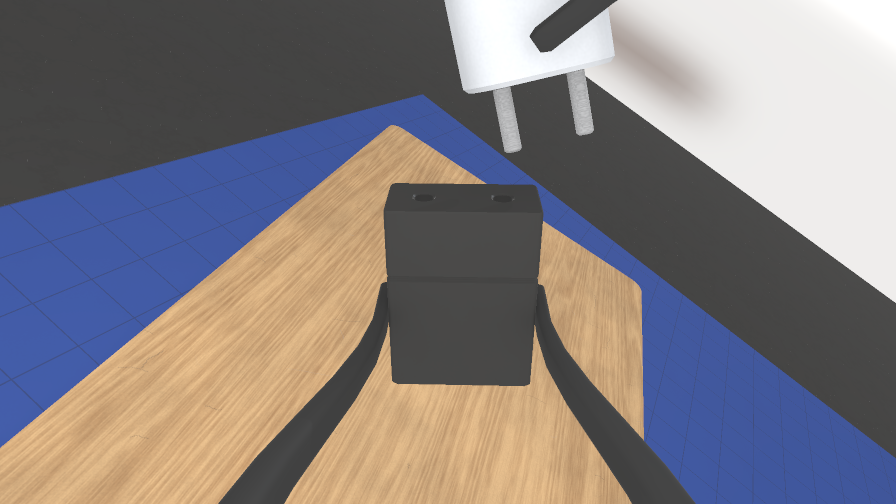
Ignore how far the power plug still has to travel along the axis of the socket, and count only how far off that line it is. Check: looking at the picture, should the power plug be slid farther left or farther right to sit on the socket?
Farther left
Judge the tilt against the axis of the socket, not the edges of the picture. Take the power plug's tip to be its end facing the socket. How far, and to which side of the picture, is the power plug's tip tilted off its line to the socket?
14° to the right
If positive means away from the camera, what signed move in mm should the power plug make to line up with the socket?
-13.9 mm
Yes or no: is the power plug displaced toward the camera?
No
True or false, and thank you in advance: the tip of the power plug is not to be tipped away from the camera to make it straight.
False
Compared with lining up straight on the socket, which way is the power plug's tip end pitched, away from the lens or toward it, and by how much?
Toward the lens, 11°
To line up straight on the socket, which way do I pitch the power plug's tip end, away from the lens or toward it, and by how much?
Away from the lens, 11°
